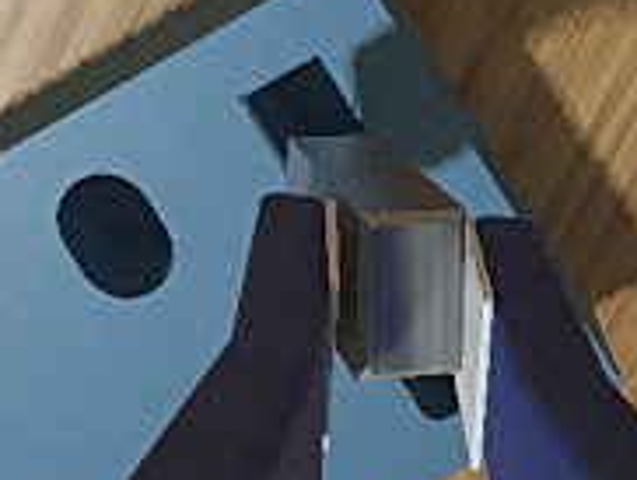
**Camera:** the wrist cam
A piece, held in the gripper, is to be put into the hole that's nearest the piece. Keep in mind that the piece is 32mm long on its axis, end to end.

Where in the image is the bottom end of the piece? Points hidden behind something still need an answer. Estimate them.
(329, 199)
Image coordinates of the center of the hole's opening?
(312, 127)
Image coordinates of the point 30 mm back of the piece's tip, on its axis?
(409, 290)
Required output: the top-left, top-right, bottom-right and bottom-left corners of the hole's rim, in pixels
(244, 98), (318, 57), (381, 156), (306, 197)
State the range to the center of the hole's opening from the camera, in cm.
19.1 cm
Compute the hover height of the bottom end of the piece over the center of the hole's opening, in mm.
14 mm
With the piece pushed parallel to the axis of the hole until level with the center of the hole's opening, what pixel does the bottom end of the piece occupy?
(327, 150)
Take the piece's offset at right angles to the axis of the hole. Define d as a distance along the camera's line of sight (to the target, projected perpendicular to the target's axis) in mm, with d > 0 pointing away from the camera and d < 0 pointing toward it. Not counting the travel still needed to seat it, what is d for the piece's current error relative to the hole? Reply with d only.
4
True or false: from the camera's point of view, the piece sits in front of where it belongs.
False
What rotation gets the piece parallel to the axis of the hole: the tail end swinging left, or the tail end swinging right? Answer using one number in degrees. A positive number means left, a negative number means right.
19
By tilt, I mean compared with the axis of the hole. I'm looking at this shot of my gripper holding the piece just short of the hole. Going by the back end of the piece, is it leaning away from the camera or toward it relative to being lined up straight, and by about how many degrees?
Toward the camera, 11°
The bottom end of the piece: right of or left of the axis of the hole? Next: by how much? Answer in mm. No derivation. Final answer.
right, 2 mm
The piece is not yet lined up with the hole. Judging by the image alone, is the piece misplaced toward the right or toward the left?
Toward the right
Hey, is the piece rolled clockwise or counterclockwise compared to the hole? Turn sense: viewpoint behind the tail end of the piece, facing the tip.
clockwise
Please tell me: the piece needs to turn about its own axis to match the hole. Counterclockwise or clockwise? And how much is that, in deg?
counterclockwise, 35 degrees
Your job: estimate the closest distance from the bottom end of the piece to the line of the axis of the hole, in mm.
5 mm
